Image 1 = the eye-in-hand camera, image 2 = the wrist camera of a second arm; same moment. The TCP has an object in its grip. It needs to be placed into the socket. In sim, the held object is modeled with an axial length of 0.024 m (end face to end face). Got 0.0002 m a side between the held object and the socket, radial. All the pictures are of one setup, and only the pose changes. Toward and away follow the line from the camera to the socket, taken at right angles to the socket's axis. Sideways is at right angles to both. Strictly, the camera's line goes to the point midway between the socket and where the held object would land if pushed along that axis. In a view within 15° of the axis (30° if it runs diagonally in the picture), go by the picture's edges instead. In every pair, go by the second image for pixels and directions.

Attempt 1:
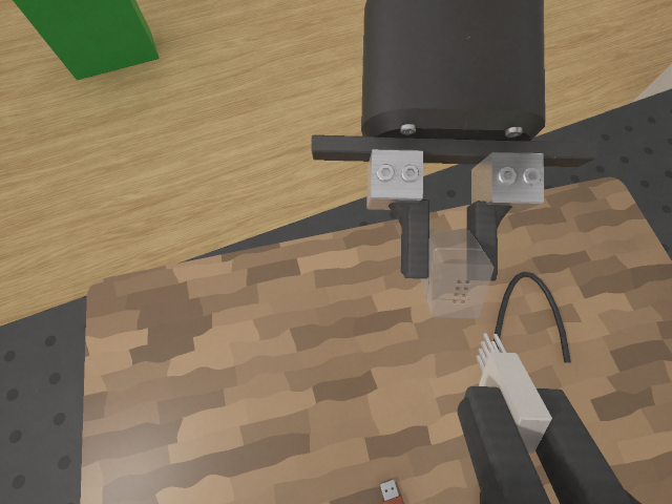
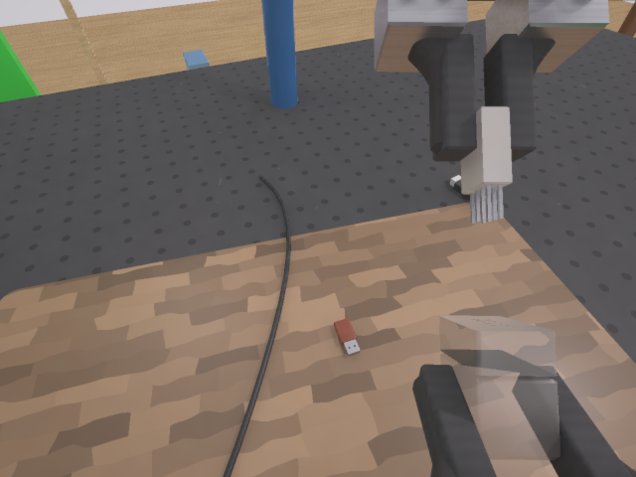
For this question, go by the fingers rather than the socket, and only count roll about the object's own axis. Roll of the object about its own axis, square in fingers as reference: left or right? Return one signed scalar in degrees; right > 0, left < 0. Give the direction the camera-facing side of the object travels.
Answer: 0
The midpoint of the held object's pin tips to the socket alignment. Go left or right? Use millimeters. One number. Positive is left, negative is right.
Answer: 0.0
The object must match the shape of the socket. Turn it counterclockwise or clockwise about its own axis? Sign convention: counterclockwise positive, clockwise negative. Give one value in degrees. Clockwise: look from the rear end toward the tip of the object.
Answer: 0
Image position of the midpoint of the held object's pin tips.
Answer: (486, 221)
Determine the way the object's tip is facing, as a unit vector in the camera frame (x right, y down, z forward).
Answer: [-0.01, 1.00, -0.08]

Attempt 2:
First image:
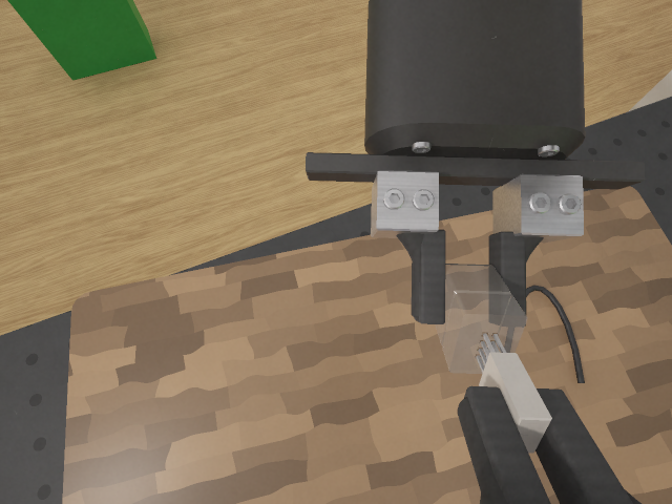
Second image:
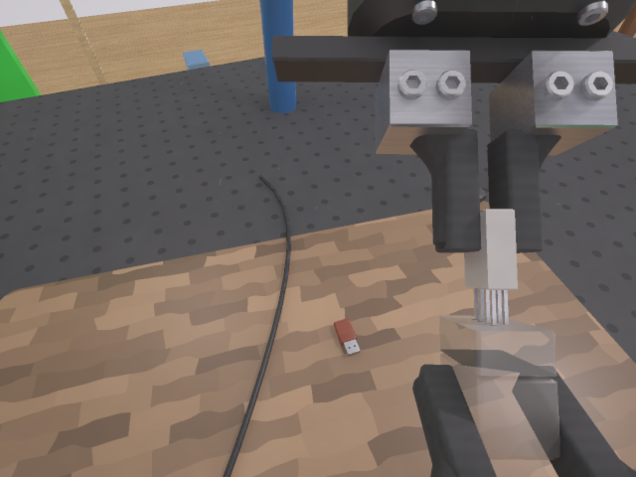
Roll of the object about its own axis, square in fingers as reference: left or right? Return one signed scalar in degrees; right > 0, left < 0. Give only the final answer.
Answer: 0
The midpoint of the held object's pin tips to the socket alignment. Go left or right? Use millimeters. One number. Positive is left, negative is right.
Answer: 0.2
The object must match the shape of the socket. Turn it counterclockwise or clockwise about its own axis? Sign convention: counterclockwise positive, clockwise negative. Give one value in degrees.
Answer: 0
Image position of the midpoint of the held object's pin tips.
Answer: (490, 321)
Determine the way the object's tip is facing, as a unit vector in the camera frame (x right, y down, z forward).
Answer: [-0.01, 1.00, -0.08]

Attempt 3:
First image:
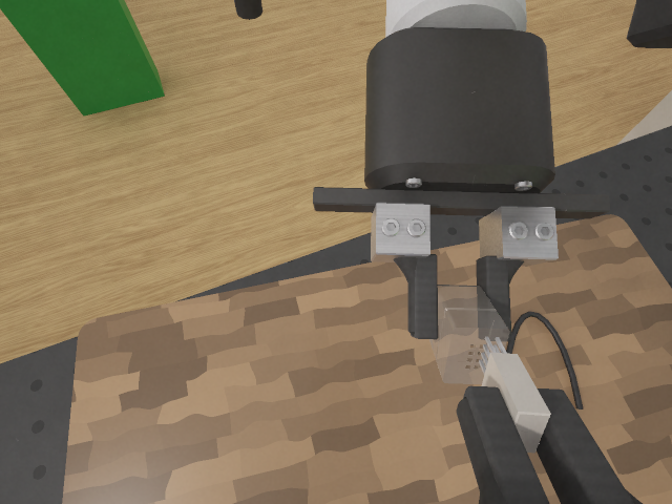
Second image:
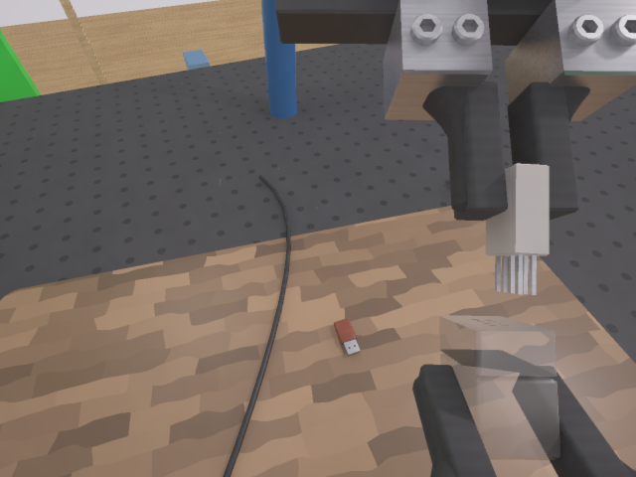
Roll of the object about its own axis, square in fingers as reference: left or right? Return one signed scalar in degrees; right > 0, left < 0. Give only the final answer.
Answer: 0
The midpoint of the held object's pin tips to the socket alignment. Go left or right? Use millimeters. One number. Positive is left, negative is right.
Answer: 4.7
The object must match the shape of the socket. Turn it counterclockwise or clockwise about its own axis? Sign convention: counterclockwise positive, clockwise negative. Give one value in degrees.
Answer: 0
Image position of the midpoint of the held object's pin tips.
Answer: (514, 293)
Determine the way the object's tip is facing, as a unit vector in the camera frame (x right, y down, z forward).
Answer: [-0.06, 1.00, -0.08]
